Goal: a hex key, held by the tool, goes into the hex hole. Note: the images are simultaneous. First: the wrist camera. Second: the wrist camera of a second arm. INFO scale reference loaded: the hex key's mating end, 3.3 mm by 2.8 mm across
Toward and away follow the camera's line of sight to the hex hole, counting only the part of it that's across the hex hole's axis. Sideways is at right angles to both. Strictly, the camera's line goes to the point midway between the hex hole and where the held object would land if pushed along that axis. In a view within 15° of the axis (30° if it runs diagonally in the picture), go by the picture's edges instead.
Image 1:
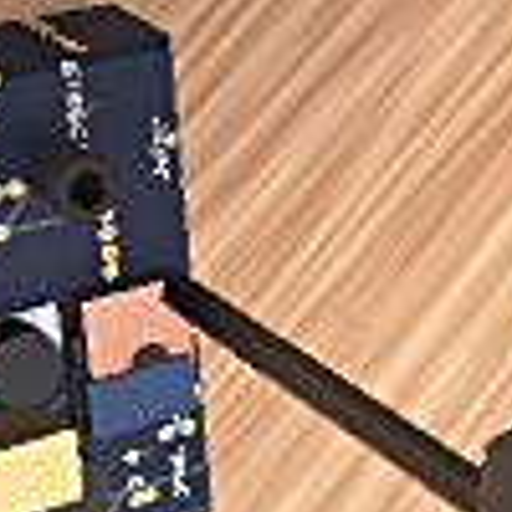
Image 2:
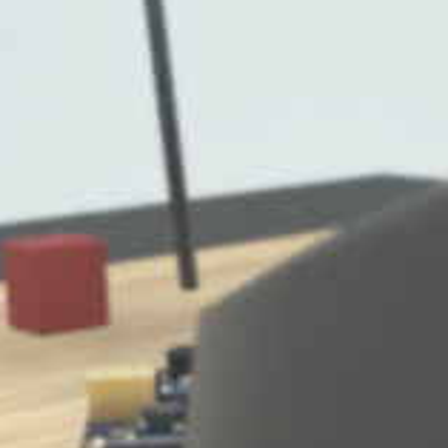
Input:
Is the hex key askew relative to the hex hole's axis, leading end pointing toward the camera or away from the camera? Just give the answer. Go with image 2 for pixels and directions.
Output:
toward
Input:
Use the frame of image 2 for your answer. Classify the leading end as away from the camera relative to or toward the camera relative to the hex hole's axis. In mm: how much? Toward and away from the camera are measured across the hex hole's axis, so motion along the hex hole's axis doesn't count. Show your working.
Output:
Image 2: leading end at (190, 290), hex hole at (183, 348)
Image 1: leading end at (177, 291), hex hole at (86, 190)
Let g be the gap along the axis, d the offset away from image 2's camera, and s the offset to the right in image 2
s ≈ 1.6 mm
In image 2 it looks 9.4 mm out along the axis: 0.98 g + 0.21 d = 9.4
In image 1 it looks 9.8 mm out along the axis: 0.54 g - 0.6 d + 0.59 s = 9.8
Solving: g = 10.7 mm, d = -5.1 mm
Answer: toward, 5.1 mm
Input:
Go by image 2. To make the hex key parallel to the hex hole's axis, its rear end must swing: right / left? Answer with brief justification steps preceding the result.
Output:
Leading end at (190, 290)
30 mm back along its center line: (166, 104)
If it were straight, that would be at (181, 103)
The difference has a component of 14.6 px left
At about 6.31 px/mm, that's 14.6 / 6.31 = 2.3 mm
Its rear end leans asin(2.3 / 30) = 4° that way, so its leading end points right
Answer: right
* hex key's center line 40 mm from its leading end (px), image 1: (439, 469)
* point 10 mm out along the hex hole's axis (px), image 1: (147, 232)
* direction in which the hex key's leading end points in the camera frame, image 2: [0.11, 0.98, 0.16]
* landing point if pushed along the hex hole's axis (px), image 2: (193, 354)
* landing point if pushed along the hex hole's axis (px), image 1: (112, 244)
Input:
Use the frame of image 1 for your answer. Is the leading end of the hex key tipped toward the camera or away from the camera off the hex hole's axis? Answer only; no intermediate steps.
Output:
away
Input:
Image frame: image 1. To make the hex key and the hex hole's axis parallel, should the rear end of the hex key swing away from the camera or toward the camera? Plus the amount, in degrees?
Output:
away, 7°
